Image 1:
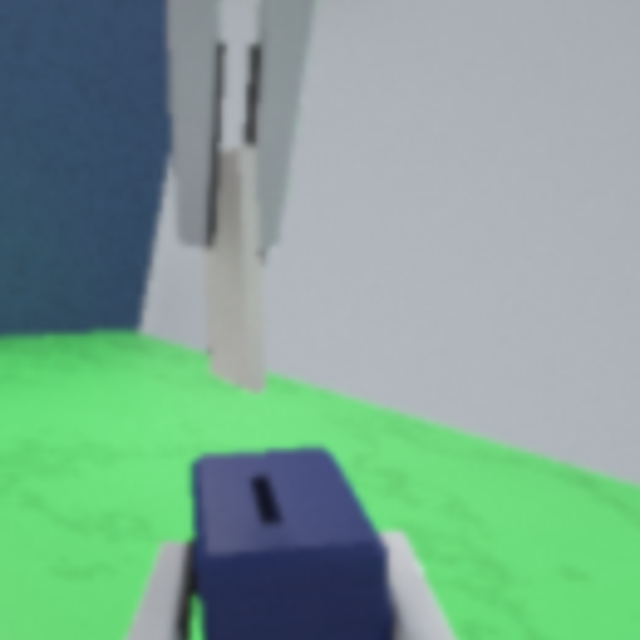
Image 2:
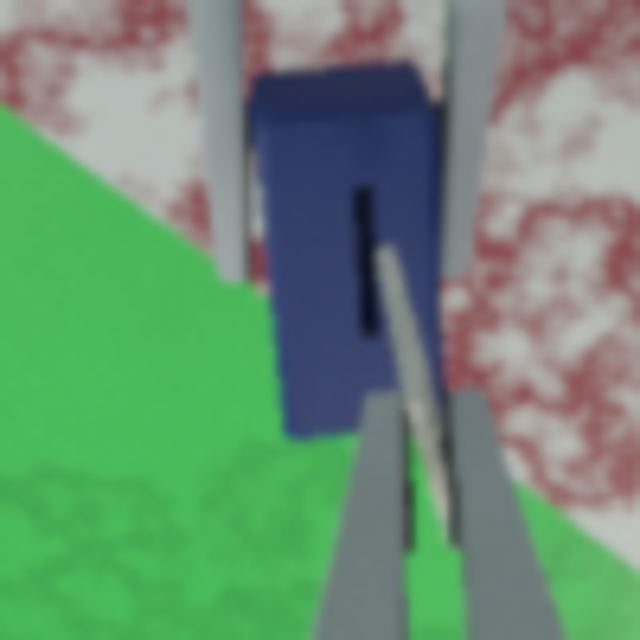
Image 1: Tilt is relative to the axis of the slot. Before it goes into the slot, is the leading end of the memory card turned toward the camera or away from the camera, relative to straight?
toward
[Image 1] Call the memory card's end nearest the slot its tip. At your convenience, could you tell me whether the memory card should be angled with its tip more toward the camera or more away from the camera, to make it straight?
Away
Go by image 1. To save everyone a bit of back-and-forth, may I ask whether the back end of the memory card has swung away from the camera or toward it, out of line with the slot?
Away
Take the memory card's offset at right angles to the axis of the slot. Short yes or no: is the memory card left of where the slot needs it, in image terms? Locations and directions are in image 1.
Yes
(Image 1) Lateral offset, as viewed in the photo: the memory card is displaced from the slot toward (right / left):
Left
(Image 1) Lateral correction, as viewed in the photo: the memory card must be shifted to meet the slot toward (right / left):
Right
